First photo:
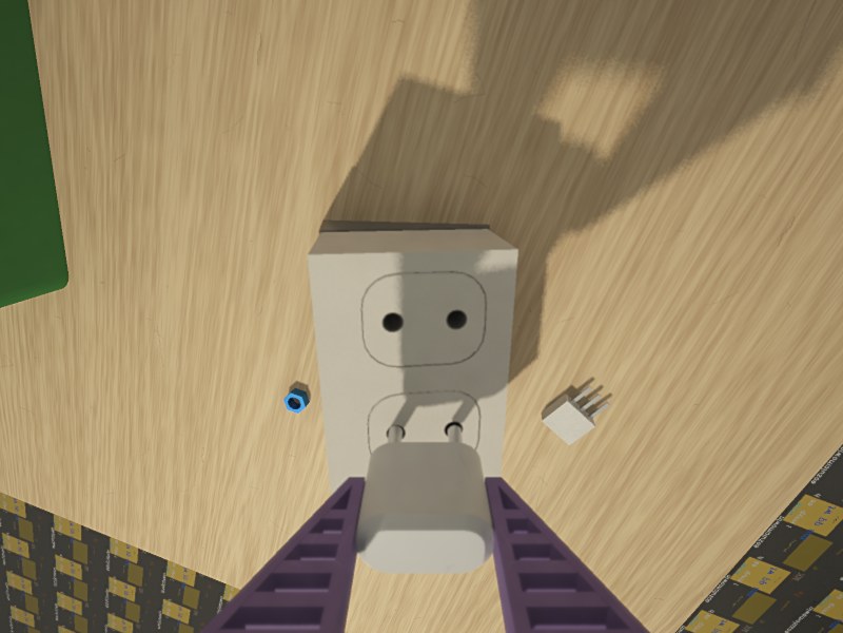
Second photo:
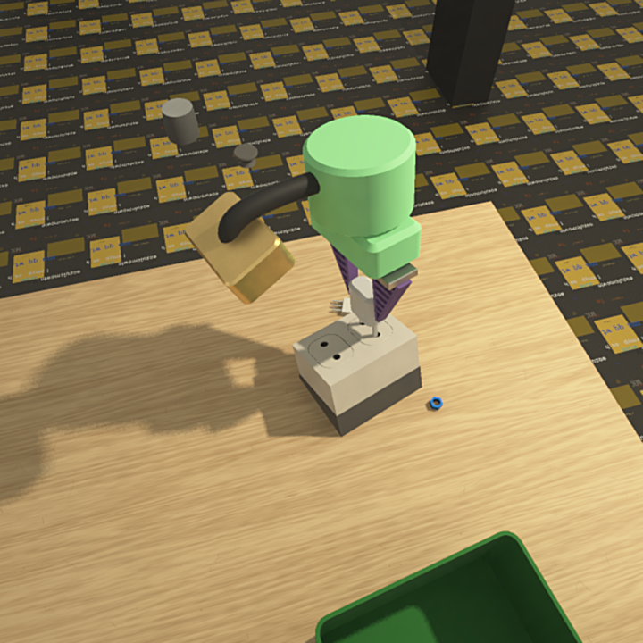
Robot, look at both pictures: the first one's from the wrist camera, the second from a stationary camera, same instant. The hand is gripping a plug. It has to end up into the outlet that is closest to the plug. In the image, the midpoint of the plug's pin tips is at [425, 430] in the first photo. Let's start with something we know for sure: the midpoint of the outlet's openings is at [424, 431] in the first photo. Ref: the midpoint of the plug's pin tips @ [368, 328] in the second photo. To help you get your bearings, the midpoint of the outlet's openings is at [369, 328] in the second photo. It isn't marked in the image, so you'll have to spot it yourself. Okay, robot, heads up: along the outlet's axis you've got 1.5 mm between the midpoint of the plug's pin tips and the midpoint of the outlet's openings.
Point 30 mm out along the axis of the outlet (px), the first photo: [438, 498]
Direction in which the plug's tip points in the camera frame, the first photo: [0.00, -0.36, 0.93]
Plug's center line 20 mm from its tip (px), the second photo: [367, 311]
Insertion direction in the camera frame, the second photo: [0.16, 0.74, 0.65]
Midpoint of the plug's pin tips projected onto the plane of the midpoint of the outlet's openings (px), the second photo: [368, 329]
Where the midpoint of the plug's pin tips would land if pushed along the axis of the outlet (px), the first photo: [424, 427]

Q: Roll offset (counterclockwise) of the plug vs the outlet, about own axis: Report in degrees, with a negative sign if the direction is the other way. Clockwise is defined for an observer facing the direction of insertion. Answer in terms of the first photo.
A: 0

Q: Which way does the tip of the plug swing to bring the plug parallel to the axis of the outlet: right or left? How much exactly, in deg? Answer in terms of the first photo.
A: 7° left

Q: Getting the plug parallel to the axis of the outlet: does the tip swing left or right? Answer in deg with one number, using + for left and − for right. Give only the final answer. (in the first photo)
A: +7

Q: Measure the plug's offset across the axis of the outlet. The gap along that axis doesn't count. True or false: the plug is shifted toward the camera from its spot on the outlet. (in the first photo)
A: True

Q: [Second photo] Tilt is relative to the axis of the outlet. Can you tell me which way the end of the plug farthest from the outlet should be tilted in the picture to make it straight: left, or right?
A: Left

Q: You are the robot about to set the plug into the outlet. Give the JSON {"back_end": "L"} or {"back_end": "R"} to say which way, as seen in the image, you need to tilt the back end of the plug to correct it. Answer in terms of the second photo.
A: {"back_end": "L"}

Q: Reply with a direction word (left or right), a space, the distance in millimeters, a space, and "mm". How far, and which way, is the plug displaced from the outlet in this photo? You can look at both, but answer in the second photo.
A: left 1.1 mm
